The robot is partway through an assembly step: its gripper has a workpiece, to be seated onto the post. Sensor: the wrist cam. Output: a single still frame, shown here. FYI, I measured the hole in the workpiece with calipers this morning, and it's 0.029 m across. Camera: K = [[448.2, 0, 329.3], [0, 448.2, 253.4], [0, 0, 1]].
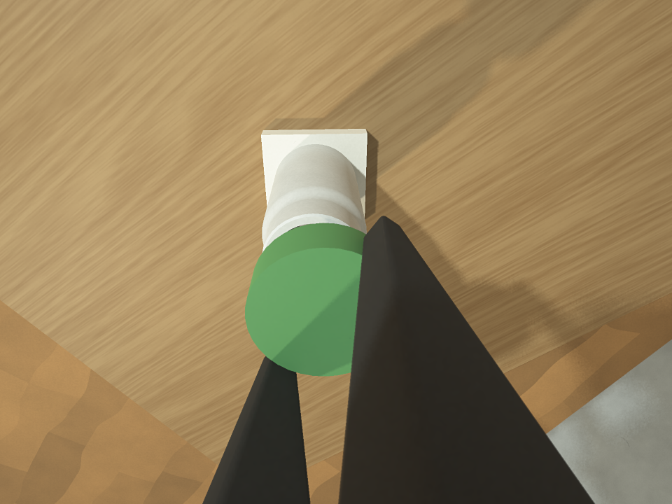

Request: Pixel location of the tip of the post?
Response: (313, 262)
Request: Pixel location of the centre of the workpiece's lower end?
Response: (324, 287)
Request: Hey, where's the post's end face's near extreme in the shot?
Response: (313, 216)
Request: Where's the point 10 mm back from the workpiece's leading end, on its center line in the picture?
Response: (324, 313)
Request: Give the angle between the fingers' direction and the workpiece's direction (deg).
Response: 0 degrees
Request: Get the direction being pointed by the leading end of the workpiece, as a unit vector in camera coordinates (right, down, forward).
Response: [-0.02, -0.48, 0.87]
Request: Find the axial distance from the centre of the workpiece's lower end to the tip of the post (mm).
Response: 20.6 mm
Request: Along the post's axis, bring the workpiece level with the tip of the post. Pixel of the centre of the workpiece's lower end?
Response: (323, 244)
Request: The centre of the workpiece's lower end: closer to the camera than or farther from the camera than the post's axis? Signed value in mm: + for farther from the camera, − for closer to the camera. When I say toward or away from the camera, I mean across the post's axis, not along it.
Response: -5.5
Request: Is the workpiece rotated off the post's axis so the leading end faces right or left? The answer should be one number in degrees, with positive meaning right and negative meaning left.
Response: 0
